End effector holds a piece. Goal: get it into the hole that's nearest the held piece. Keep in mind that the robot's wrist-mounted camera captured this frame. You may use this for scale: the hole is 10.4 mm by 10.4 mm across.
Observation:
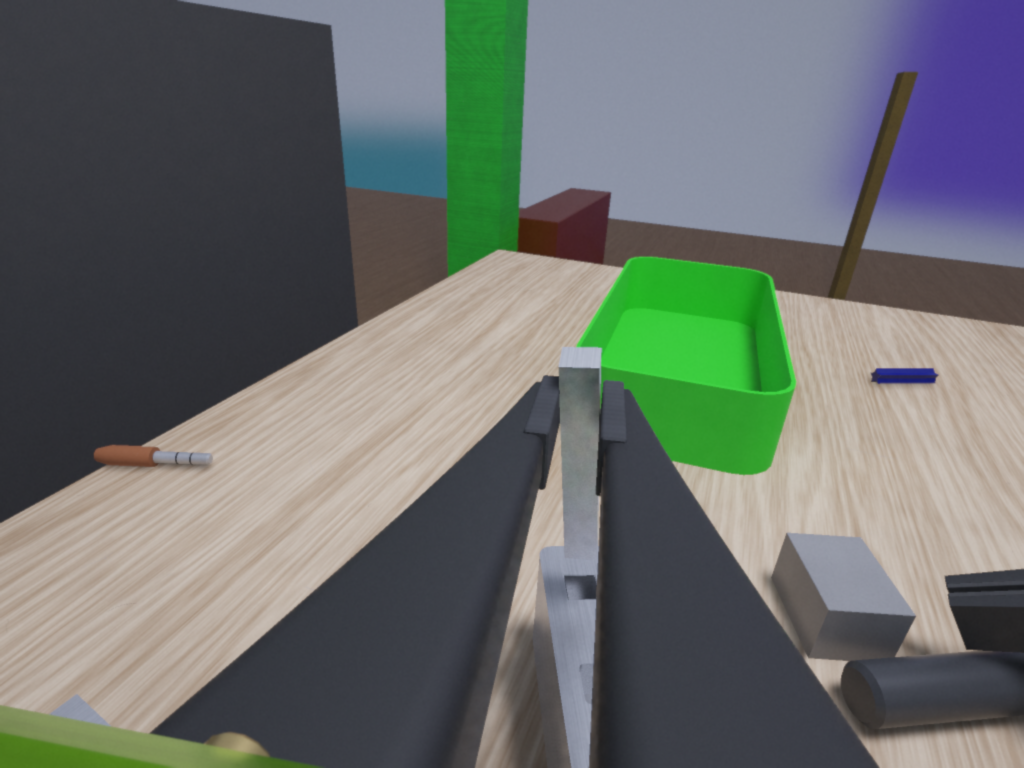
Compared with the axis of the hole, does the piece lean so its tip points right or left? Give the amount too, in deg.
Right, 5 degrees
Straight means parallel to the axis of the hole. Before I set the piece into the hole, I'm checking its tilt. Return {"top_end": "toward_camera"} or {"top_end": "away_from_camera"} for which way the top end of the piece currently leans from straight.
{"top_end": "toward_camera"}
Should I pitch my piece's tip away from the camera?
No.
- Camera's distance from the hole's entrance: 20.4 cm
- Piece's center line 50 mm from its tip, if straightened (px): (599, 408)
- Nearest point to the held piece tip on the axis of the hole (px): (588, 541)
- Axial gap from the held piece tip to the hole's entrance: 19.8 mm
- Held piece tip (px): (581, 546)
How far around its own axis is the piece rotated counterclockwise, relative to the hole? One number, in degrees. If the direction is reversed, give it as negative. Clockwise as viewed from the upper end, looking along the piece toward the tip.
-14
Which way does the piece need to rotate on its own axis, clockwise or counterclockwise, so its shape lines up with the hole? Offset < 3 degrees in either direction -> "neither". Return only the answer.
Counterclockwise
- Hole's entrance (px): (581, 586)
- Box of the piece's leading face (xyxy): [564, 533, 598, 560]
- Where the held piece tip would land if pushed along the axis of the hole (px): (575, 592)
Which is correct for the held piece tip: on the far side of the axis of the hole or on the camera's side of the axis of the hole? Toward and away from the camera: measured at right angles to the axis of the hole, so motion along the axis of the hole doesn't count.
Camera's side
